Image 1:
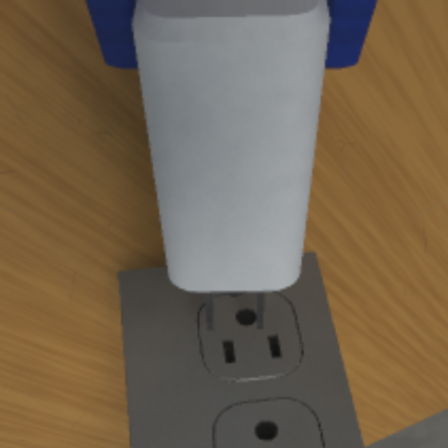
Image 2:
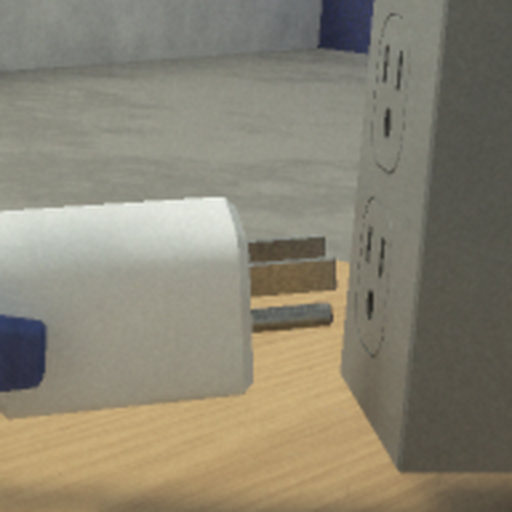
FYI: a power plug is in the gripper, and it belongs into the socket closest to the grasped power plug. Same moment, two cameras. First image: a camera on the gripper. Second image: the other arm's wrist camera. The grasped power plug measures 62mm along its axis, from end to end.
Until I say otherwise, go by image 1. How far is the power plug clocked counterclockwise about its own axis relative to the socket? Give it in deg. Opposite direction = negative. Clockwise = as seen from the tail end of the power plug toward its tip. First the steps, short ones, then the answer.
Across its tip, its midline runs from [207, 308] to [261, 307]
Matched to the socket, that would run from [208, 310] to [261, 305]
So it's rolled about 8° clockwise
So: -8
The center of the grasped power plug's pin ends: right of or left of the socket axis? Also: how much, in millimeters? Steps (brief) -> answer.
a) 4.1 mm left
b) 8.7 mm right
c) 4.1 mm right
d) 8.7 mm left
Tip at [234, 307], socket at [249, 333]
Gap along the axis ≈ 9.0 mm
Pushed straight in, it lands at [234, 331]
Its miss has a component of 14.7 px left
Scale that way ≈ 3.58 px/mm
Offset = 14.7 / 3.58 = 4.1 mm
So: a
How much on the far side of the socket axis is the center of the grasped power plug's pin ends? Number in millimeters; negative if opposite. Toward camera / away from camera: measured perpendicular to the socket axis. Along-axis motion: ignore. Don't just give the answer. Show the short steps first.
Image 1: tip at [234, 307], socket at [249, 333]
Image 2: tip at [330, 286], socket at [372, 276]
Let g be the gap along the axis, d the offset away from image 1's camera, and s the offset to the right in image 1
s ≈ -4.1 mm
In image 1 it looks 6.3 mm out along the axis: 0.64 g + 0.77 d + 0.02 s = 6.3
In image 2 it looks 8.1 mm out along the axis: 0.98 g + 0.08 d + 0.2 s = 8.1
Solving: g = 9.0 mm, d = 0.8 mm
So: 0.8
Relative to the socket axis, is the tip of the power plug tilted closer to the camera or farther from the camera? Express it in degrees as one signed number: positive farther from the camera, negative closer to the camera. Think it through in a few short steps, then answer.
If it were straight, the power plug would be seen about 42° from end-on
It's seen about 49° from end-on
Its tail end leans 49 - 42 = 7° farther from the camera, so its tip points closer to the camera
So: -7
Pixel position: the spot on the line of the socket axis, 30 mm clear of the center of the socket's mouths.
[253, 243]
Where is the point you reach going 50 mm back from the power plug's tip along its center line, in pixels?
[231, 74]
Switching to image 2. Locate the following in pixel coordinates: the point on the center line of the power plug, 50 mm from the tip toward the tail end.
[62, 309]
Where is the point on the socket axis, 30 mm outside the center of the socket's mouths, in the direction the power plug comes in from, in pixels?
[220, 269]
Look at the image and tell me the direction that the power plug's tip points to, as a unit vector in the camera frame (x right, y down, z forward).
[0.96, -0.07, 0.28]
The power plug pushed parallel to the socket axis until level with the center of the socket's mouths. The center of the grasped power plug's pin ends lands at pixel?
[376, 287]
